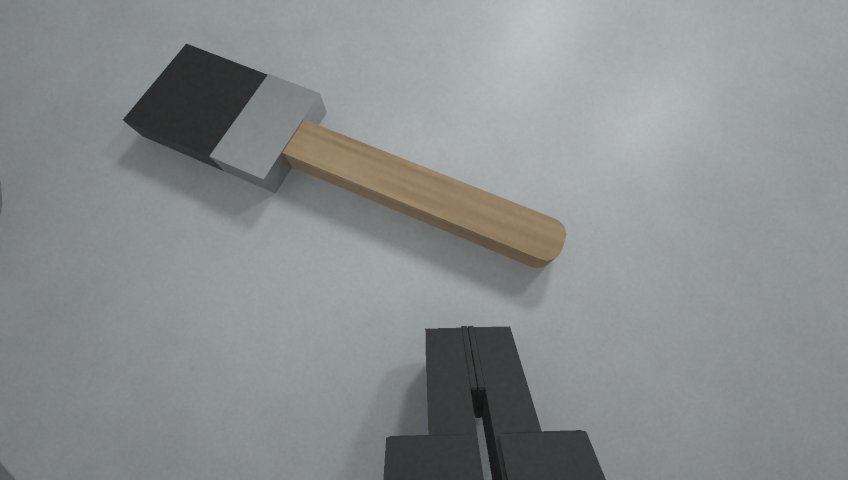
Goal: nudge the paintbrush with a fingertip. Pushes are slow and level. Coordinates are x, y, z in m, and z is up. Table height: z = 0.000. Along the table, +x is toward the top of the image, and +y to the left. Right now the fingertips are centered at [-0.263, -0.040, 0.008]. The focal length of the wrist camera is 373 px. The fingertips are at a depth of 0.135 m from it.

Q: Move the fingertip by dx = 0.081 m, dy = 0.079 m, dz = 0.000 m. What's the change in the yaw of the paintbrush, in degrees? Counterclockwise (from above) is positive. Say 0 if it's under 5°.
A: 0
